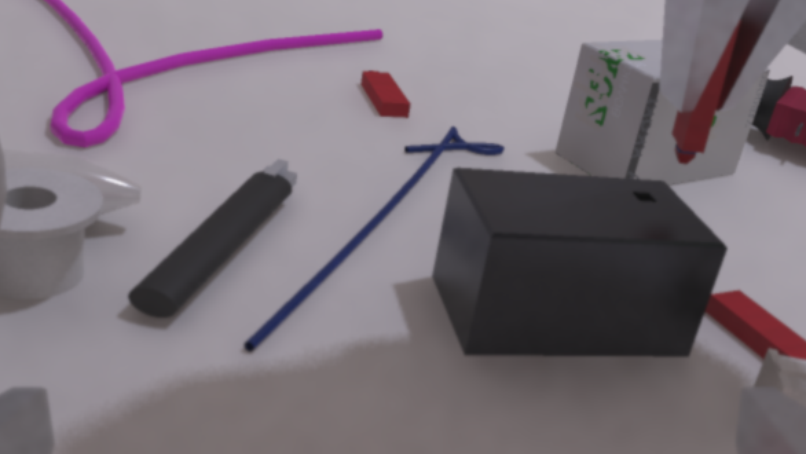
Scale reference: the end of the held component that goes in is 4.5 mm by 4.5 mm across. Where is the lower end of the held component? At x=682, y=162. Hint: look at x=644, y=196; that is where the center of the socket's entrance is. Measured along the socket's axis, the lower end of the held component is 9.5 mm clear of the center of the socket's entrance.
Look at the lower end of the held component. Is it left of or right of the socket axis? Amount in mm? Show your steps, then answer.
Bottom at x=682, y=162, socket at x=644, y=196
Gap along the axis ≈ 9.5 mm
Pushed straight in, it lands at x=671, y=196
Its miss has a component of 25.4 px right
Scale that way ≈ 4.03 px/mm
Offset = 25.4 / 4.03 = 6.3 mm
Answer: Right, 6.3 mm

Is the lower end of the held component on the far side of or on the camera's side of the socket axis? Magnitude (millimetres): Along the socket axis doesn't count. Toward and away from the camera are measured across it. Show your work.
Bottom at x=682, y=162, socket at x=644, y=196
Gap along the axis ≈ 9.5 mm
Pushed straight in, it lands at x=671, y=196
Its miss has a component of 8.0 px away from the camera
Scale that way ≈ 1.48 px/mm
Offset = 8.0 / 1.48 = 5.4 mm
Answer: Far side, 5.4 mm

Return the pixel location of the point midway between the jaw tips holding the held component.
x=694, y=103

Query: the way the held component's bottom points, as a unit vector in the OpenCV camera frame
[-0.12, 0.87, 0.47]

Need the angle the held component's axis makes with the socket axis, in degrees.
3°
